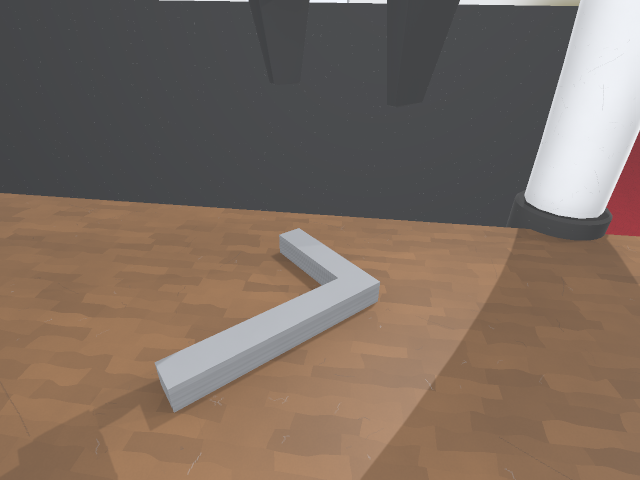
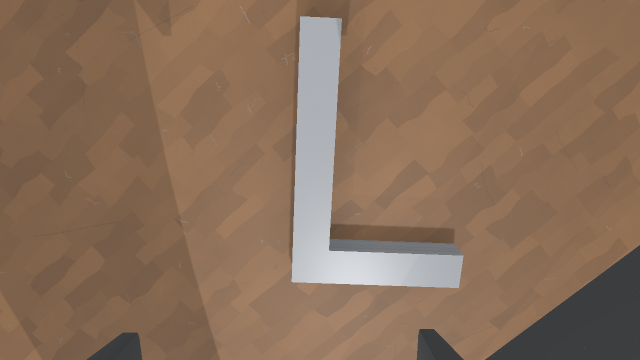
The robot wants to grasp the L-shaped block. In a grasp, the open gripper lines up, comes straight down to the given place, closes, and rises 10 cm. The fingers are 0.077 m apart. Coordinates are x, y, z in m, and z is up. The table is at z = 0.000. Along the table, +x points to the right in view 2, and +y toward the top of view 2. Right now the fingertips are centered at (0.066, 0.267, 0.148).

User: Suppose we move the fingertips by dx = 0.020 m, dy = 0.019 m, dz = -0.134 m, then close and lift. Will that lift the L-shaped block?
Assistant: Yes.
